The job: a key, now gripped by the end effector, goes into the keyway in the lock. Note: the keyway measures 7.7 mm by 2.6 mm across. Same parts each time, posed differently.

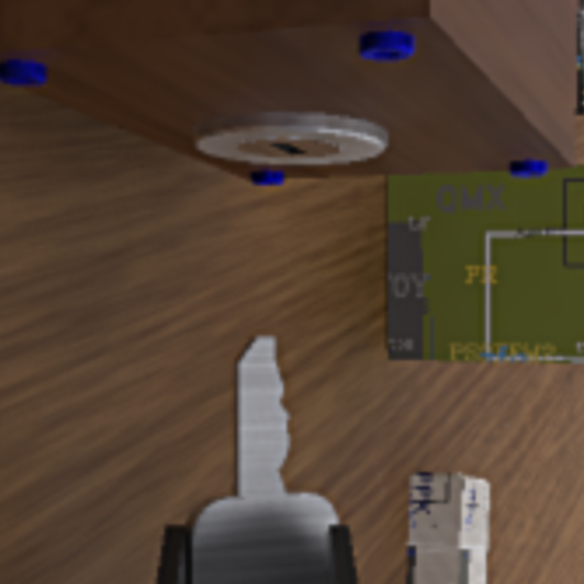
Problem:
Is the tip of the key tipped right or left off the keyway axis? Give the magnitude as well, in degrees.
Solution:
1 degree left
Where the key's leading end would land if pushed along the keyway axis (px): (267, 147)

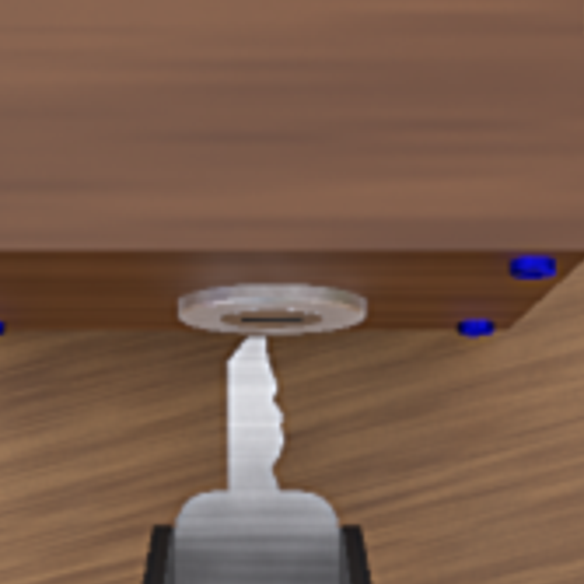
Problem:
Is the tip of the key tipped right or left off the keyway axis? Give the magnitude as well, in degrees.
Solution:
0 degrees
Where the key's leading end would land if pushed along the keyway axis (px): (257, 320)

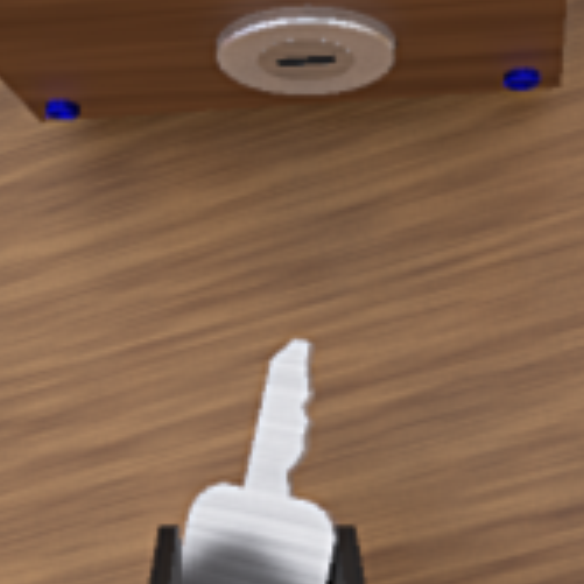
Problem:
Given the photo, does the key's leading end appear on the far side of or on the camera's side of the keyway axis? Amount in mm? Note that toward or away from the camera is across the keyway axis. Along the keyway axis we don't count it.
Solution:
1.3 mm to the camera's side
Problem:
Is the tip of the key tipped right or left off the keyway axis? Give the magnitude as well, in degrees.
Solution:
12 degrees right
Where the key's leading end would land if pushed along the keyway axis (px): (305, 56)
